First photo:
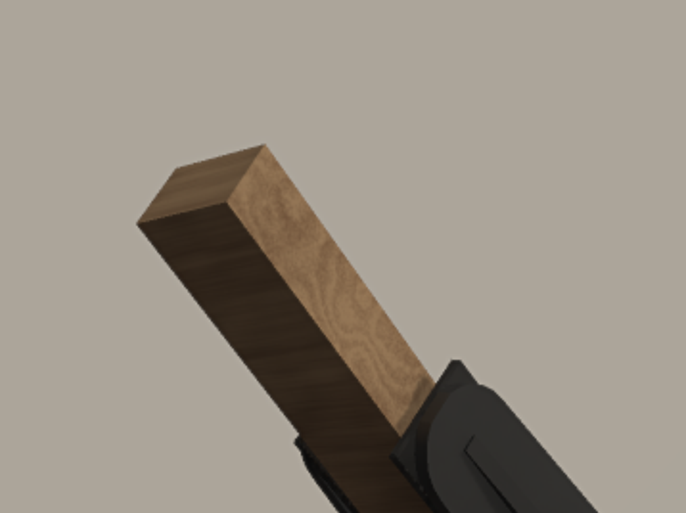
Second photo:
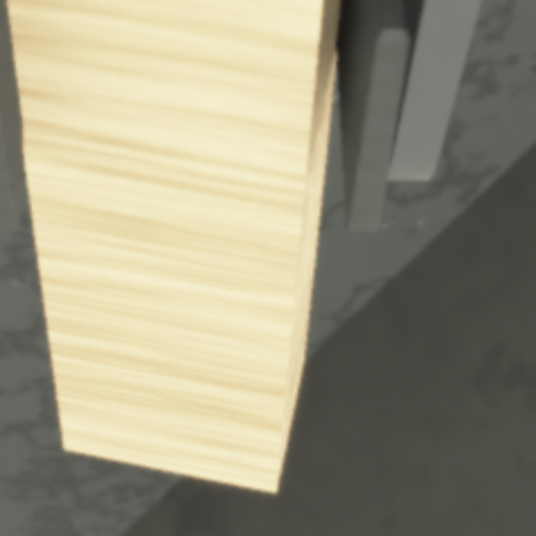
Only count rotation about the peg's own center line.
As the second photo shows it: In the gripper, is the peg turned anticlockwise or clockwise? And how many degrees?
13° clockwise
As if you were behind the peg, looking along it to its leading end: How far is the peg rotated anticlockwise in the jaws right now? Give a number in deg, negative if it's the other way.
-13
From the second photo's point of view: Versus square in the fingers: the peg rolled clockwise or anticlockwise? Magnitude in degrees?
13° clockwise
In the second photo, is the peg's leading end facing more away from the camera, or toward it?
Away
